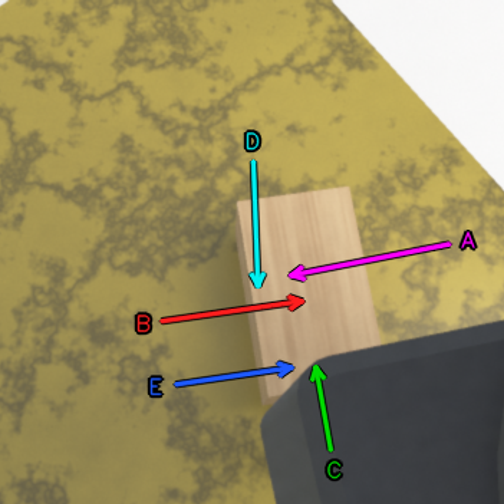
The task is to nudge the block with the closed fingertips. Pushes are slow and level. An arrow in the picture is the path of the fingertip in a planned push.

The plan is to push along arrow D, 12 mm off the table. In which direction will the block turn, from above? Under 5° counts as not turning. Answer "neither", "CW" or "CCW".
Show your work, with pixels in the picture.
The push goes from [253, 162] to [258, 285].
In the picture, it goes mostly down.
The center of mass is at [304, 299].
The push's line passes left of the center of mass.
Pushing down, left of the center of mass, turns it counterclockwise.
Answer: CCW
